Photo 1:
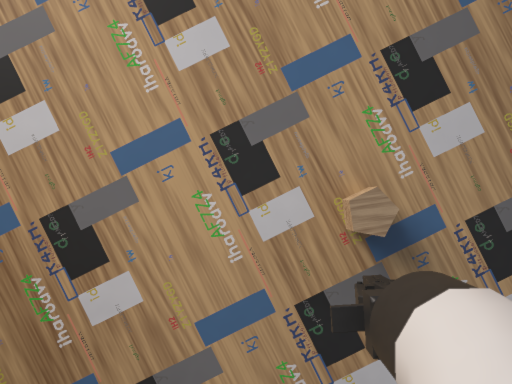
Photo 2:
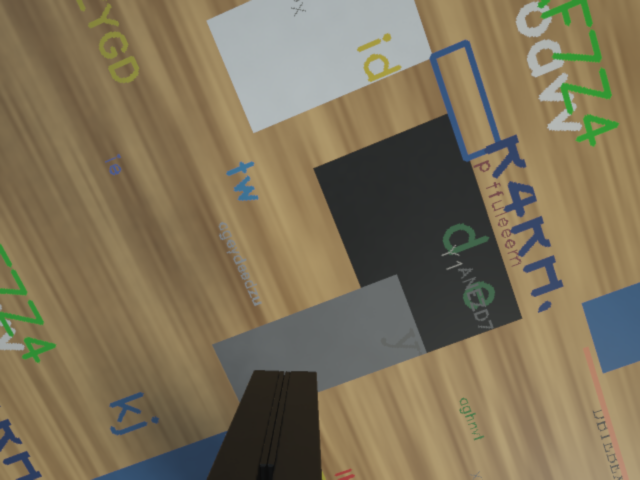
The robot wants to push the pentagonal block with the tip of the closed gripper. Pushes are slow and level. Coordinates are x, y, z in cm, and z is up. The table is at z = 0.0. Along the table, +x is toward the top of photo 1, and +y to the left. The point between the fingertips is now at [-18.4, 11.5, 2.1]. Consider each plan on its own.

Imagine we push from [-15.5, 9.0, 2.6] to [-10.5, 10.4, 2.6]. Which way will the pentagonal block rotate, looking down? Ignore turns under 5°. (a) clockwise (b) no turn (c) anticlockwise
c

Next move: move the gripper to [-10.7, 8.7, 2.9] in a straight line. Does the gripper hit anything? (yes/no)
yes

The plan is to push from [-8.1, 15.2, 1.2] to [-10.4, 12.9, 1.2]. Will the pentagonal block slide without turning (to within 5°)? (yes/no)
yes

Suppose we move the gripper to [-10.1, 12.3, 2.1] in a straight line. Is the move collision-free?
No

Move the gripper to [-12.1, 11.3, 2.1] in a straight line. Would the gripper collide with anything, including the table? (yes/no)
yes

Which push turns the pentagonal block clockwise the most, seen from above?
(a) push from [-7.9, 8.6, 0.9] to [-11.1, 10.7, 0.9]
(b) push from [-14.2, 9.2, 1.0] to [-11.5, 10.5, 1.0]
(a)
